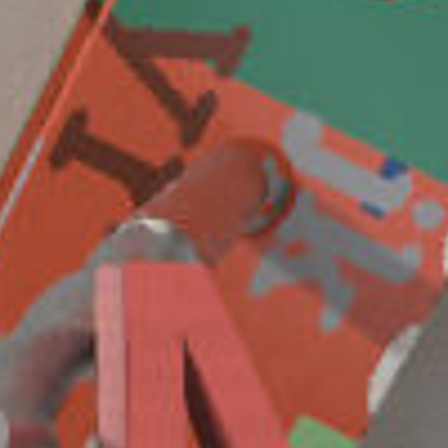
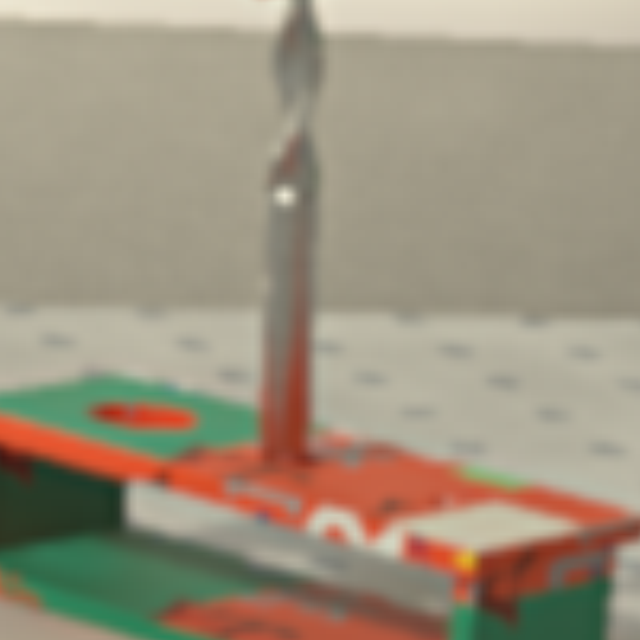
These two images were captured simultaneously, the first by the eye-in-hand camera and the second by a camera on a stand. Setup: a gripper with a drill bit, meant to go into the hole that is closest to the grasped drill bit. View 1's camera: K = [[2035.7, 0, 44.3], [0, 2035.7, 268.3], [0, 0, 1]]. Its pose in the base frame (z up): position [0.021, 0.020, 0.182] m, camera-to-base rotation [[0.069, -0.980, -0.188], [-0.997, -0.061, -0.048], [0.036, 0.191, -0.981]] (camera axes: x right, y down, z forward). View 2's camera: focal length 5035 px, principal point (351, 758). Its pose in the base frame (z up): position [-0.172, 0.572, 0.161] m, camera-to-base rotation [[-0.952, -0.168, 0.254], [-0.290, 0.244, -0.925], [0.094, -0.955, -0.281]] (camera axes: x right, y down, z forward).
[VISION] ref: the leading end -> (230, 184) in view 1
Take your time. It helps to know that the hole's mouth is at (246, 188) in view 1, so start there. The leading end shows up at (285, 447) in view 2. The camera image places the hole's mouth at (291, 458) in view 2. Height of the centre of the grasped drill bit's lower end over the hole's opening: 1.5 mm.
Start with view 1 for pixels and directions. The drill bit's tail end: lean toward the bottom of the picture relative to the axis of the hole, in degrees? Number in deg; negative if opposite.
0
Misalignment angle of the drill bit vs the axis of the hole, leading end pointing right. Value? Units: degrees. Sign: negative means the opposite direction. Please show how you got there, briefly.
Leading end at (230, 184)
50 mm back along its center line: (97, 321)
If it were straight, that would be at (345, 322)
The difference has a component of 243.2 px left
At about 18.15 px/mm, that's 243.2 / 18.15 = 13.4 mm
Its tail end leans asin(13.4 / 50) = 16° that way, so its leading end points right
Answer: 16
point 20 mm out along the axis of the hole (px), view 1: (284, 231)
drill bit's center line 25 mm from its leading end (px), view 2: (291, 262)
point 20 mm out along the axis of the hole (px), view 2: (306, 297)
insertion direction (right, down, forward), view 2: [-0.09, 0.96, 0.28]
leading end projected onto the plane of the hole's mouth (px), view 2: (284, 460)
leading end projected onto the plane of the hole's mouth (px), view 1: (227, 181)
